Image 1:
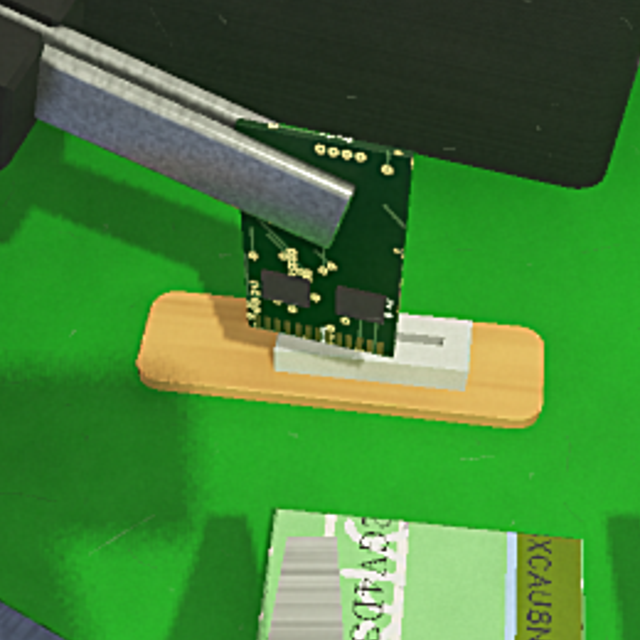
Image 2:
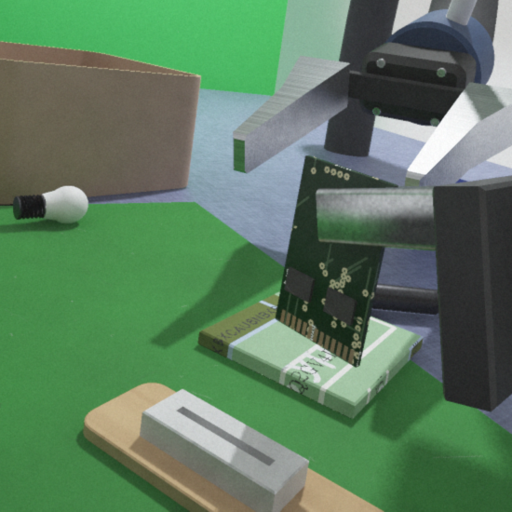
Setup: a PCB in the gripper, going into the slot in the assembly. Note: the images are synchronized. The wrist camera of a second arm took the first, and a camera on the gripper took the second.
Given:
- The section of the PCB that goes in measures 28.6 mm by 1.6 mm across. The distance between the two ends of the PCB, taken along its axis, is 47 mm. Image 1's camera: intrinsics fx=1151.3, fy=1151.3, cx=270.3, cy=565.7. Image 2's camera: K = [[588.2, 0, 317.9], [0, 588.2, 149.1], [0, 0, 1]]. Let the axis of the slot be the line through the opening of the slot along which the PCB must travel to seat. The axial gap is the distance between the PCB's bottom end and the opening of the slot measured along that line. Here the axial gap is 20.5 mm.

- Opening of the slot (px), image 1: (374, 334)
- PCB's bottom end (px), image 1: (321, 339)
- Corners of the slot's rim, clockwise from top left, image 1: (306, 322), (443, 337), (443, 346), (305, 331)
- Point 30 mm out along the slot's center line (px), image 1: (385, 227)
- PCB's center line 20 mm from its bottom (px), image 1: (321, 263)
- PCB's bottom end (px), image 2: (315, 341)
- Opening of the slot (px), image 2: (223, 434)
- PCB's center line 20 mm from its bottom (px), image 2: (329, 270)
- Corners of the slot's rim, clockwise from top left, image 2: (175, 410), (182, 406), (275, 460), (269, 466)
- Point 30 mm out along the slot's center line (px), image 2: (239, 320)
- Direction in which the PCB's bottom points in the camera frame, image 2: [-0.18, 0.97, 0.16]
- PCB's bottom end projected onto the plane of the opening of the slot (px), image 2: (303, 412)
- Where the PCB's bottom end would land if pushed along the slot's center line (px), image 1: (317, 408)

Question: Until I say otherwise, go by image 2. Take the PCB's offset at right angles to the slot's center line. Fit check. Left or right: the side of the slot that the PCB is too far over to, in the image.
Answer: Right

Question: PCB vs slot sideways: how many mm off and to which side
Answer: 19.3 mm, right

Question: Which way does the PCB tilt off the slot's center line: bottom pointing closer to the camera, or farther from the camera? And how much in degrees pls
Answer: 0.3° closer

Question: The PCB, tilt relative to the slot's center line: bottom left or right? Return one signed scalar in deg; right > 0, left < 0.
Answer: -1.6

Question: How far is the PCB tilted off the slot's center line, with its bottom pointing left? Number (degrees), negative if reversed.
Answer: +1.6

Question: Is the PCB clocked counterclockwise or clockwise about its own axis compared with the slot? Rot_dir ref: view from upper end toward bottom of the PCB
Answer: Clockwise

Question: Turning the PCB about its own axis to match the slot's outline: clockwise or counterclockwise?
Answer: Counterclockwise

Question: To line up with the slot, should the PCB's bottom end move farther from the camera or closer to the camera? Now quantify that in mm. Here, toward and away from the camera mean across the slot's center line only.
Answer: 13.7 mm closer
